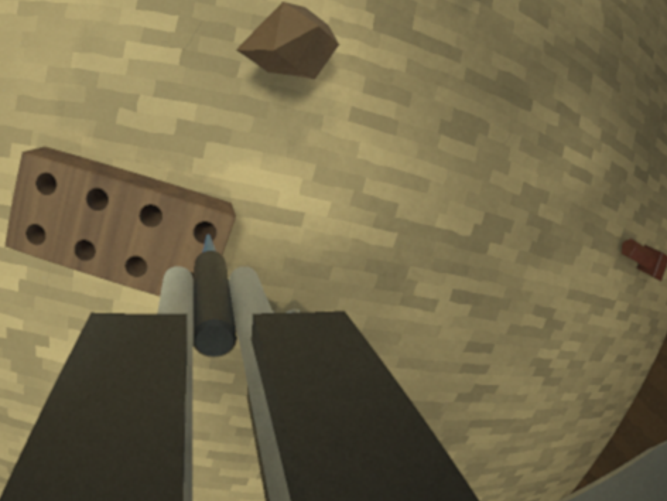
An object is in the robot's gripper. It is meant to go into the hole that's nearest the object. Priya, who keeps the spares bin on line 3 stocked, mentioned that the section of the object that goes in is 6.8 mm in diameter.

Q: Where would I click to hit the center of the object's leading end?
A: (208, 236)
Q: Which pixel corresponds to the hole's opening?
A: (204, 232)
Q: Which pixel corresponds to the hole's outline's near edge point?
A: (204, 220)
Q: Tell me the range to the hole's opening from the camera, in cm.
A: 18.5 cm
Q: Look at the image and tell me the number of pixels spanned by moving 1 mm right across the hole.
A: 2.3
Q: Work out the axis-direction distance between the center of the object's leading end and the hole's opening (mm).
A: 26.2
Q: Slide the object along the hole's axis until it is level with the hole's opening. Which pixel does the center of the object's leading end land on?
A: (207, 219)
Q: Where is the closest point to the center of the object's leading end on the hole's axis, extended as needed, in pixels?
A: (205, 251)
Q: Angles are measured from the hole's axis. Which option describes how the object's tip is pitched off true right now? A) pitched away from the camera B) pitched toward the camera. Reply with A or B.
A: B
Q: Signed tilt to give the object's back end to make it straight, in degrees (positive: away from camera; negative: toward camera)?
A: -2°
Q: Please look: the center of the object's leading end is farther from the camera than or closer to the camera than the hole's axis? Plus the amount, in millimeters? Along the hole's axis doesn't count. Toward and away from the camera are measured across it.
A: 6.0 mm closer
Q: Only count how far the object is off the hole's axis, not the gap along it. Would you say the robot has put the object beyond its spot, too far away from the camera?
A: No
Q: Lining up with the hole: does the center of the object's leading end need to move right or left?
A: Left
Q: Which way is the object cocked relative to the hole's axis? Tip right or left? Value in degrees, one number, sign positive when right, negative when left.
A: 0
